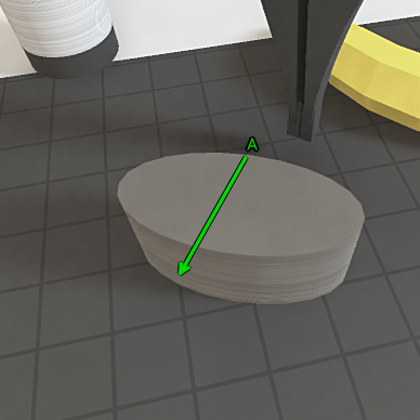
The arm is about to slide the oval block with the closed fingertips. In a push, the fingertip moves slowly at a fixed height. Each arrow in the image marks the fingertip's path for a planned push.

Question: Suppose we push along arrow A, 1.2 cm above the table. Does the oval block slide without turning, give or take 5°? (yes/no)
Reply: no
